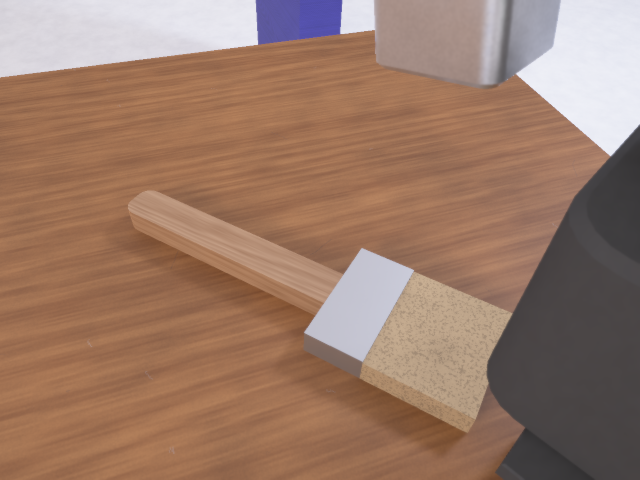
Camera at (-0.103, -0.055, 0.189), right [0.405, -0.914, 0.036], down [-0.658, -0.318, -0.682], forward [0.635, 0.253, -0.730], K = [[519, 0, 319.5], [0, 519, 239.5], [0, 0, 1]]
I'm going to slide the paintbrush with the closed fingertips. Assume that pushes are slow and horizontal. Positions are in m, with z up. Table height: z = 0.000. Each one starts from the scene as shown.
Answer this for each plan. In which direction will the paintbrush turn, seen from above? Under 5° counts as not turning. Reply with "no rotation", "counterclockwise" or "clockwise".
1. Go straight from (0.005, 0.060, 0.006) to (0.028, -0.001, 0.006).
clockwise
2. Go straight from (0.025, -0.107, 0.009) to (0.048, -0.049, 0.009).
counterclockwise
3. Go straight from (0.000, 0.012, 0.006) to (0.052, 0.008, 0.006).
clockwise
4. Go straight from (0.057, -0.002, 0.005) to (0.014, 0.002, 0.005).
counterclockwise
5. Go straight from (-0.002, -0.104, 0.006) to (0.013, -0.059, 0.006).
no rotation
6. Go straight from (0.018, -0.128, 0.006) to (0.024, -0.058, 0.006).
no rotation
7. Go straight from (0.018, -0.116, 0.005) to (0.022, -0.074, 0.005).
no rotation
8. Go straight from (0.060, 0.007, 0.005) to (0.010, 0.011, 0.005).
counterclockwise
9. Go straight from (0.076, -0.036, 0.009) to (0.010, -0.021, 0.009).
clockwise
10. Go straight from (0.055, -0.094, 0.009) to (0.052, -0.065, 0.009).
no rotation
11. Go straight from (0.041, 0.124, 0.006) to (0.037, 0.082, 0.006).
no rotation
